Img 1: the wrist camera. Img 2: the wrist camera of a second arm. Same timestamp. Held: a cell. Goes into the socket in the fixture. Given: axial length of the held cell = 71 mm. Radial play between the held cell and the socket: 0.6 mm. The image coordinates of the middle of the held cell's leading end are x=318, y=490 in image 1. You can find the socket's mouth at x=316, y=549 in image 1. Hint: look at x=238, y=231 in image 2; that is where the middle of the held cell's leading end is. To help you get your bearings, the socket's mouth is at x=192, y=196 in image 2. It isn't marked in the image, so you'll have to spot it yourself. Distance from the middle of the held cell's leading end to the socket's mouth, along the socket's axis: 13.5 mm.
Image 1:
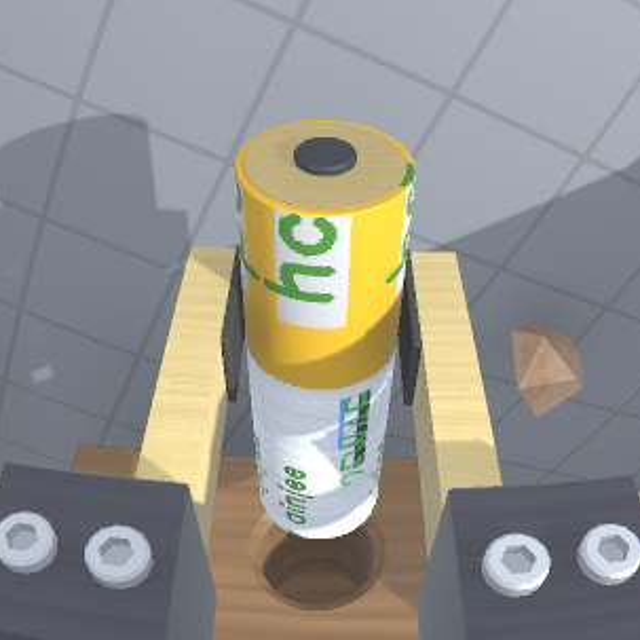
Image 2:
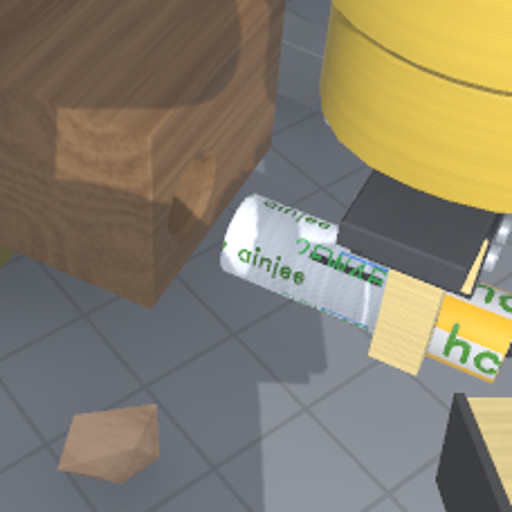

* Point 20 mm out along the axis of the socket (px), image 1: x=315, y=498
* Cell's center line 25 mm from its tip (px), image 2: x=329, y=268
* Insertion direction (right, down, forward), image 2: [-0.88, -0.34, 0.33]
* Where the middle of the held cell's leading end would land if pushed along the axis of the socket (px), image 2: x=191, y=213
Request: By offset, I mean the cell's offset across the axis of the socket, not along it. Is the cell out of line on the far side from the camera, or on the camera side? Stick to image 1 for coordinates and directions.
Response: On the far side from the camera, 5.7 mm.
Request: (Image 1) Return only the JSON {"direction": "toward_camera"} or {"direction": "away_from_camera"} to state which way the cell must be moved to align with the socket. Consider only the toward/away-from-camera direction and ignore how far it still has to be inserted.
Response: {"direction": "toward_camera"}
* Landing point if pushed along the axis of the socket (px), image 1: x=319, y=524
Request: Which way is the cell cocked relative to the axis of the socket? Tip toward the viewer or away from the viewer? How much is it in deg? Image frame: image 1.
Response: 0°
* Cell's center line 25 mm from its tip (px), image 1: x=320, y=407
